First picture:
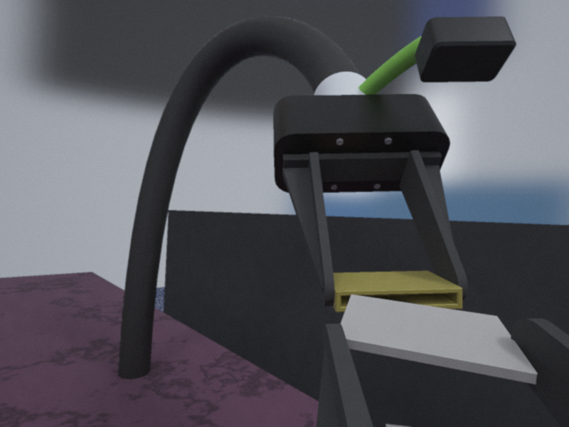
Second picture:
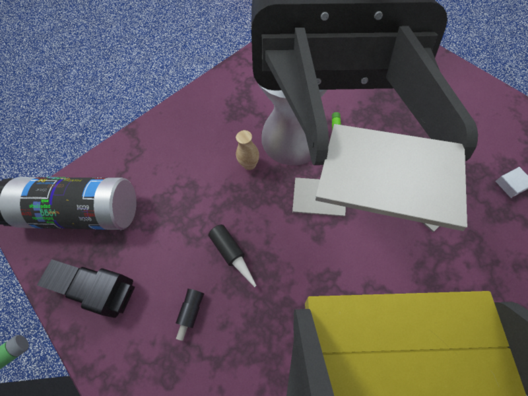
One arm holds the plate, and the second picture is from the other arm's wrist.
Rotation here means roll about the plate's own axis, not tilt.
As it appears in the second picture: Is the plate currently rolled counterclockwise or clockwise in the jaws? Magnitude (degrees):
4° counterclockwise
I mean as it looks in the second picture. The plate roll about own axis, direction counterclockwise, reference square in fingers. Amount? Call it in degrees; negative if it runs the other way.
4
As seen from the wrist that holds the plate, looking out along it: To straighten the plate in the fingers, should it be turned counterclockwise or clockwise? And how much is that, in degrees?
4° counterclockwise
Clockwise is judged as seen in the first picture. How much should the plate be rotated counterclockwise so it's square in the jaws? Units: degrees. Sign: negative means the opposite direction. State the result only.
4
